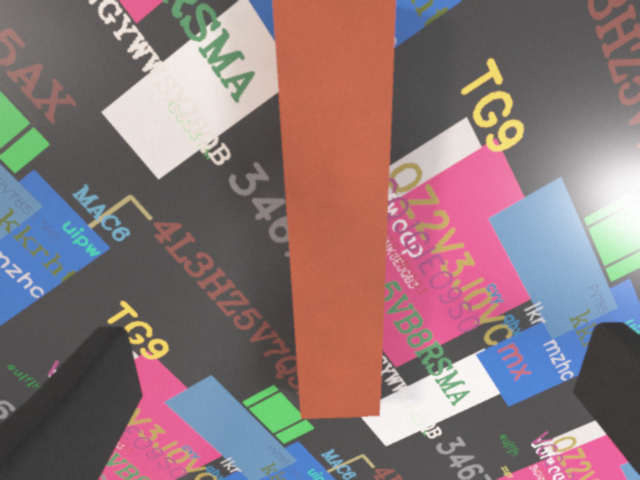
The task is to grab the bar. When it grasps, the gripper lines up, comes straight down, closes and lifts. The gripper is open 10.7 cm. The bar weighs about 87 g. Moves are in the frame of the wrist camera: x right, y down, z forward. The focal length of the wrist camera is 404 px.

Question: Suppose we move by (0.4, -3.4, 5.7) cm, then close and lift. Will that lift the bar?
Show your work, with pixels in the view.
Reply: Open fingertips: (216, 229) and (497, 227)
Their height above the table: 0.9 cm
Way in: clear.
The fingers overlap it by 0.8 cm from their tips.
Width at the pads: 3.5 cm
Once gripped, the pads press on it head-on.
Weight: about 87 g
Center of mass: (336, 244), 0.7 cm horizontally from the middle of where it's gripped
The pads can hold that.
Answer: Yes
